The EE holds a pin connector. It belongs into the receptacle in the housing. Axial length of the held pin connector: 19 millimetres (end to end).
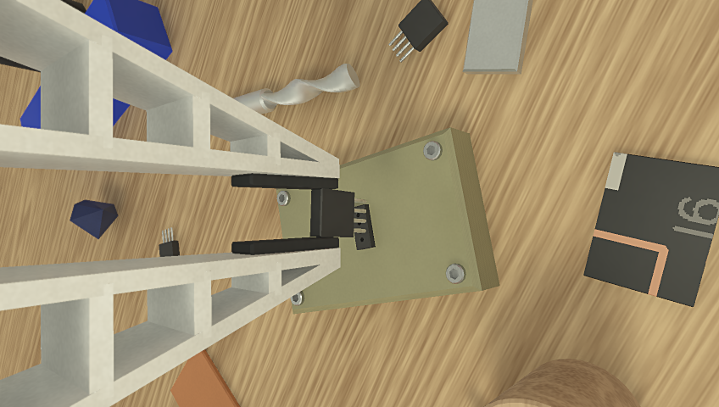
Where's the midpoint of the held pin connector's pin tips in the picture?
[364, 216]
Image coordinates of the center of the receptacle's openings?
[359, 227]
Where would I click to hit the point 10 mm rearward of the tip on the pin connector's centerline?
[340, 214]
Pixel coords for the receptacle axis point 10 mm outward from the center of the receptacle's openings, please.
[338, 227]
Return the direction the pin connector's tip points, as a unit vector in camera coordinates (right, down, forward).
[0.61, 0.07, 0.79]
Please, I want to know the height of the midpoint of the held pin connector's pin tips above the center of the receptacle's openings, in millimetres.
17.3
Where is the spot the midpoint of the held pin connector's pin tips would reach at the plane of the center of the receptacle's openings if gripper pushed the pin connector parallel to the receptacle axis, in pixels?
[400, 216]
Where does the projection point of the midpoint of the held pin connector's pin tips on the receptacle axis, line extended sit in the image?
[322, 227]
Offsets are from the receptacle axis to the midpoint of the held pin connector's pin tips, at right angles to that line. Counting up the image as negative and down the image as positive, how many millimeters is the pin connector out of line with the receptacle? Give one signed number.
-3.1 mm
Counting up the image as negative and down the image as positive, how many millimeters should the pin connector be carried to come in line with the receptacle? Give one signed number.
+3.1 mm
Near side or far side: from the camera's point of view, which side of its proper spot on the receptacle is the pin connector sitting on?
Near side
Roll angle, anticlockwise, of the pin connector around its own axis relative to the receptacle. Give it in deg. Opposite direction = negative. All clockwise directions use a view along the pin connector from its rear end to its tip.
-11
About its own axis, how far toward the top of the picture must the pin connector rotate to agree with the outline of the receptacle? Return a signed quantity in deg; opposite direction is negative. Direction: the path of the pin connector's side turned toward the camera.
11
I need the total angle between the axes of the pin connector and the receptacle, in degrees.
2
